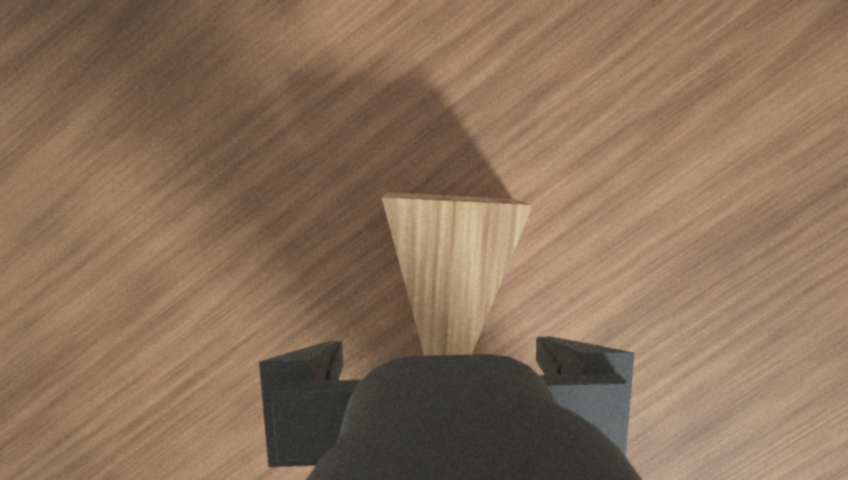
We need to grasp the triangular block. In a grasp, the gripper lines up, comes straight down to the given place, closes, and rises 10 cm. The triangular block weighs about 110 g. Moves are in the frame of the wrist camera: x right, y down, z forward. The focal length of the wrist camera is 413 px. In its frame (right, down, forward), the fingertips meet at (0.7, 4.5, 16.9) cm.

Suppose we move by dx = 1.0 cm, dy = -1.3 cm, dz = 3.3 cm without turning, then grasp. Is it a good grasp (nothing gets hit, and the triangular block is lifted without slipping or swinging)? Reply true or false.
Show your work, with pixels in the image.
Open fingertips: (376, 307) and (537, 303)
Their height above the table: 4.8 cm
Way in: clear.
Between the pads: nothing. They close 0.9 cm short of it.
Answer: false

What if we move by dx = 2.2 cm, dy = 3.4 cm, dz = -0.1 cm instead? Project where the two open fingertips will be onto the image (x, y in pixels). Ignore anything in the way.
(396, 437) and (589, 432)

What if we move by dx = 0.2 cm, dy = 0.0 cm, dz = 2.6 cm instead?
(358, 338) and (525, 334)

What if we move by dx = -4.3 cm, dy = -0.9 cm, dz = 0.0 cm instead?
(238, 330) and (431, 326)

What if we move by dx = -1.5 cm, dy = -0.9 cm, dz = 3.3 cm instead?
(324, 316) and (485, 313)

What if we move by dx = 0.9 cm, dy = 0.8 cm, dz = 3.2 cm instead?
(374, 351) and (535, 347)

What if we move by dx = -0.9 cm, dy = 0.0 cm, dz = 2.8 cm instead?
(337, 336) and (502, 333)

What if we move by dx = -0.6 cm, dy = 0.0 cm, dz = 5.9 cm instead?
(352, 323) and (495, 320)

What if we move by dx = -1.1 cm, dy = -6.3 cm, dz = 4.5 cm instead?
(338, 208) and (491, 205)
